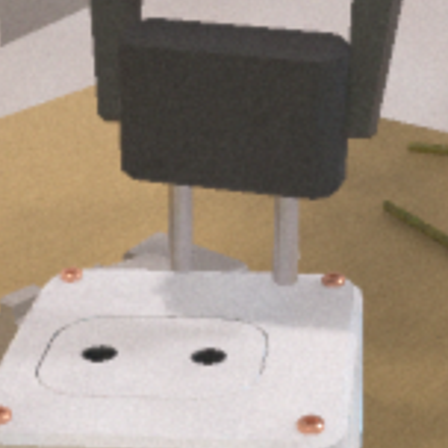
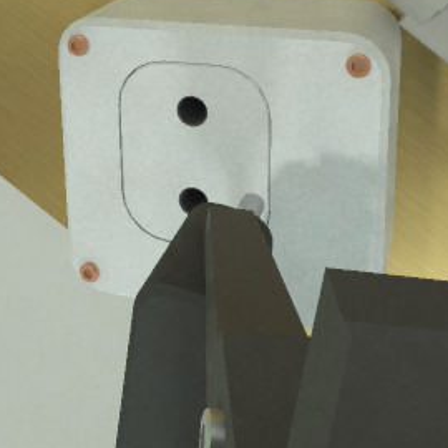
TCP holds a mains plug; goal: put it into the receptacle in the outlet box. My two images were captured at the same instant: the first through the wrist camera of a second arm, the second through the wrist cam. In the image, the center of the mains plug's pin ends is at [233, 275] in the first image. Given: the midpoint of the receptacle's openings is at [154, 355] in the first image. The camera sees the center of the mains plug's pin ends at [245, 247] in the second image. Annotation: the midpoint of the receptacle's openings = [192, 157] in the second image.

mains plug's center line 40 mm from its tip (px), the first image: [233, 53]
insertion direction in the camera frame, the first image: [0.02, 0.89, 0.45]
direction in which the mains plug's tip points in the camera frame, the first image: [-0.01, 0.89, 0.45]
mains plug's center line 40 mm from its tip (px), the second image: [175, 396]
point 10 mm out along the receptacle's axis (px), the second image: [176, 178]
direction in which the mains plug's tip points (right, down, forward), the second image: [0.33, -0.26, 0.91]
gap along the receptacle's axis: 9.4 mm
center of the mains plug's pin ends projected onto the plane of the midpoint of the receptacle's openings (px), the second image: [257, 224]
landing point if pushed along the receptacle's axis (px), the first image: [234, 323]

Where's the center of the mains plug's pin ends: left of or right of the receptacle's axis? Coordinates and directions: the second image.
right

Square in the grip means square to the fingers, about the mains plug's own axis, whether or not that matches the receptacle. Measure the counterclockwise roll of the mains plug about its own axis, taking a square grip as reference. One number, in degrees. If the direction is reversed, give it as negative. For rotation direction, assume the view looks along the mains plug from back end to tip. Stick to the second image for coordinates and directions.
0

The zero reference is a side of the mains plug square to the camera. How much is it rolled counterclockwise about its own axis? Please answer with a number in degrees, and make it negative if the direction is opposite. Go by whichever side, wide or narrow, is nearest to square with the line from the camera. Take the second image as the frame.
13

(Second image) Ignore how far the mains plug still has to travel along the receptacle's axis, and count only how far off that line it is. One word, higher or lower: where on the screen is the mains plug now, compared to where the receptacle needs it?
lower

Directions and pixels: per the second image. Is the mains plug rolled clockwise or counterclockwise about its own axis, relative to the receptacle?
clockwise

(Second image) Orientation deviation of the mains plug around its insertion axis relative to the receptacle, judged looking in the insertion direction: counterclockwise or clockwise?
clockwise

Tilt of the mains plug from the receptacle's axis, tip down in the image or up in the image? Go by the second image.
up

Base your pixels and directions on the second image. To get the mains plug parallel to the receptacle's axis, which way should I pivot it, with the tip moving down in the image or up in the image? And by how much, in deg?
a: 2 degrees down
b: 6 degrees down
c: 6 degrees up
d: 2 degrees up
a

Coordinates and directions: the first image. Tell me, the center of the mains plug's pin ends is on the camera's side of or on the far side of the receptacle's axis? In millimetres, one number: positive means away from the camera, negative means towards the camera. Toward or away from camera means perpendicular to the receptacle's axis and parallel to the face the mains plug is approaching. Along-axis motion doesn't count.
10.7
